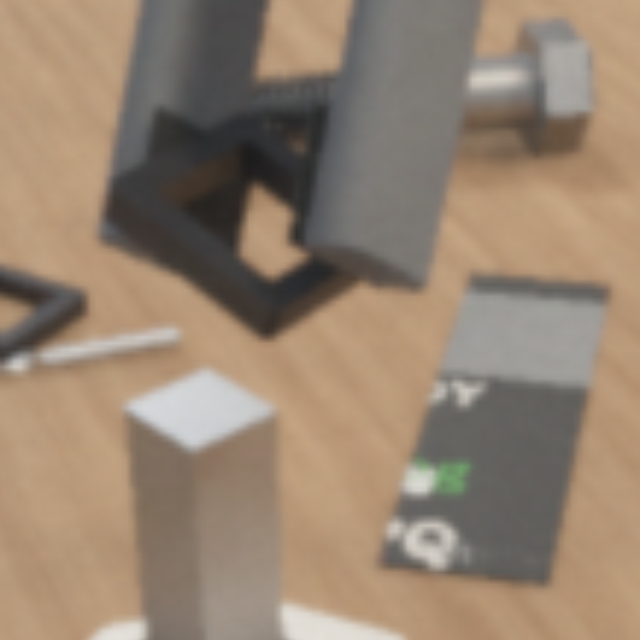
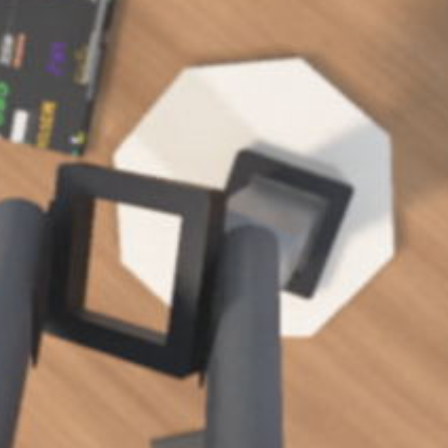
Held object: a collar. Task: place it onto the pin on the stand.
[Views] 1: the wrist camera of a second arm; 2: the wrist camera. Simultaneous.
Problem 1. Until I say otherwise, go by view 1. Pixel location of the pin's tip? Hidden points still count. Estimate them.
[200, 408]

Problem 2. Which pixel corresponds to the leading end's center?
[249, 240]

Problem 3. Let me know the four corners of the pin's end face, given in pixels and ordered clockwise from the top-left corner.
[123, 406], [207, 369], [277, 410], [193, 449]

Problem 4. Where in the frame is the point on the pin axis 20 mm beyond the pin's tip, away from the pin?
[192, 264]

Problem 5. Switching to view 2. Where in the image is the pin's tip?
[243, 259]

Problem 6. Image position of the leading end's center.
[139, 264]

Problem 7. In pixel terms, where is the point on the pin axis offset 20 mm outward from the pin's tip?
[222, 282]

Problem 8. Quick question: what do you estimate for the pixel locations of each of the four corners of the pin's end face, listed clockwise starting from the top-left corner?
[217, 205], [298, 235], [269, 313], [190, 283]

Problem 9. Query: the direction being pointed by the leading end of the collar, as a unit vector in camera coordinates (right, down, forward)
[0.60, -0.11, 0.79]

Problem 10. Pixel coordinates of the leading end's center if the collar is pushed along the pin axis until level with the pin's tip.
[181, 236]

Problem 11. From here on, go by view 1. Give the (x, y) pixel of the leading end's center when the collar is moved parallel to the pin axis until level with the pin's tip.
[256, 441]

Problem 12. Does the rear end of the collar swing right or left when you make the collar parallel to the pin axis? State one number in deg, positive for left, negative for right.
15

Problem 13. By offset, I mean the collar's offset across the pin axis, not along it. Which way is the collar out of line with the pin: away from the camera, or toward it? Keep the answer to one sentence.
It is out of line toward the camera.

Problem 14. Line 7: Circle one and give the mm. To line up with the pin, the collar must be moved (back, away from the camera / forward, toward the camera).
Back, away from the camera, 9 mm

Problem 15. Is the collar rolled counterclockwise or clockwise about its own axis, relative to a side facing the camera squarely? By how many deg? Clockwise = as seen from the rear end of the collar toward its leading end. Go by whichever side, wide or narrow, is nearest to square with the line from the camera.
Clockwise, 29 degrees

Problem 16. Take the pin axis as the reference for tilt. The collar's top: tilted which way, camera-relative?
Toward the camera.

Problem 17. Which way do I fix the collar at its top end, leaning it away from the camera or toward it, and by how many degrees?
Away from the camera, 13°

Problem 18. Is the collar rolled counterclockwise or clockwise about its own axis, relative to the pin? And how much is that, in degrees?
Counterclockwise, 11 degrees

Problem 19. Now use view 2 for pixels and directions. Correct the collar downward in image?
Yes

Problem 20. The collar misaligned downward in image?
No
